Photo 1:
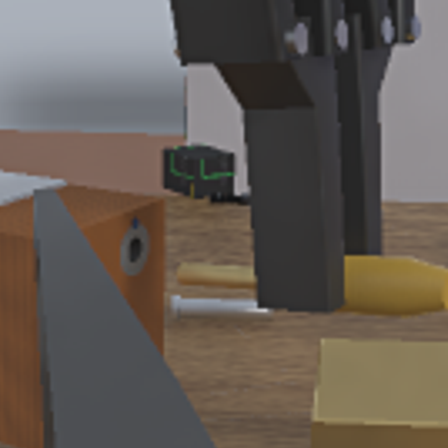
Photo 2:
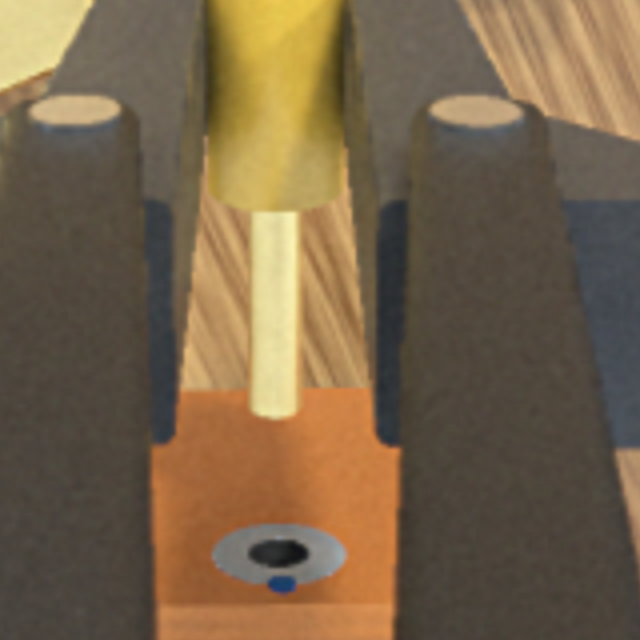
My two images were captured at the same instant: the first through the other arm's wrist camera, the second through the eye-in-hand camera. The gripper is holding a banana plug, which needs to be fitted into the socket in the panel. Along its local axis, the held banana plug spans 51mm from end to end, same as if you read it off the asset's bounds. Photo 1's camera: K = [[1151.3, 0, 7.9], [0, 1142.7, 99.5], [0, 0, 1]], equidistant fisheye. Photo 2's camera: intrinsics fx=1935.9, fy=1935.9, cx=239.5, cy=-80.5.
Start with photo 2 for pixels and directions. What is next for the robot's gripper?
Tilt the banana plug's tail end 6° further from the camera, pivoting on its leading end. Shift the banana plug 3 mm nearer to the camera. Then guide it straight in.
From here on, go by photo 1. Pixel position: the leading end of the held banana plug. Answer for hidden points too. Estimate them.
[180, 273]
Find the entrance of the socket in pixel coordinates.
[134, 249]
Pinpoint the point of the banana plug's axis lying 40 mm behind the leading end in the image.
[386, 286]
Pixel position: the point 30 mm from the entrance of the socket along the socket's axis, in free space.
[279, 274]
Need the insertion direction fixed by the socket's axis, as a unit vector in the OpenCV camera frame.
[-0.77, -0.07, 0.63]
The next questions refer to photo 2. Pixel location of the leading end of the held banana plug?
[275, 411]
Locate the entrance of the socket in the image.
[279, 553]
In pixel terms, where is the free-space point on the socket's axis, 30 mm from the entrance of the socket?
[277, 161]
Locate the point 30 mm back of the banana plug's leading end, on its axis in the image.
[275, 29]
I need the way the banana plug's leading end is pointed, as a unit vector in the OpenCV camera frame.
[0.00, 0.97, 0.23]
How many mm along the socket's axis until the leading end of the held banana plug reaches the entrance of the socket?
10 mm
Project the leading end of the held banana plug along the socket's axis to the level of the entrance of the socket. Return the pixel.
[275, 535]
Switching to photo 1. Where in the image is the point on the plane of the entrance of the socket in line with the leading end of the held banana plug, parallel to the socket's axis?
[135, 265]
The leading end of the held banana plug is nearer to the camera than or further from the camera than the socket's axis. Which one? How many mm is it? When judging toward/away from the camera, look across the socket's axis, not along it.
Further, 1 mm
